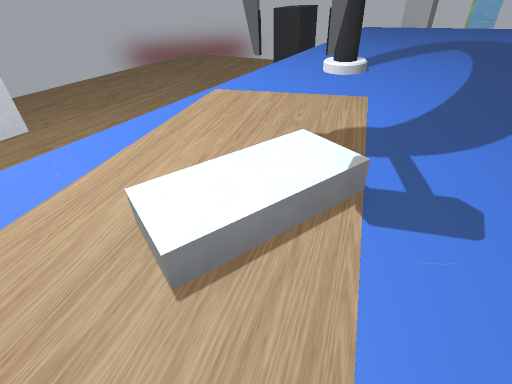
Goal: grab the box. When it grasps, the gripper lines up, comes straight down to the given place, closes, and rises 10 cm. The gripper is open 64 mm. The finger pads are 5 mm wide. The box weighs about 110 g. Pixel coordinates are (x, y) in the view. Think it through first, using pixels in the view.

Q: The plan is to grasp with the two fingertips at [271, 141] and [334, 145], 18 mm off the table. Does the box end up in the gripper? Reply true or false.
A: Way in: clear.
The fingers overlap it by 12 mm from their tips.
They meet a corner or a slope.
That's too steep for friction to hold.
Answer: false
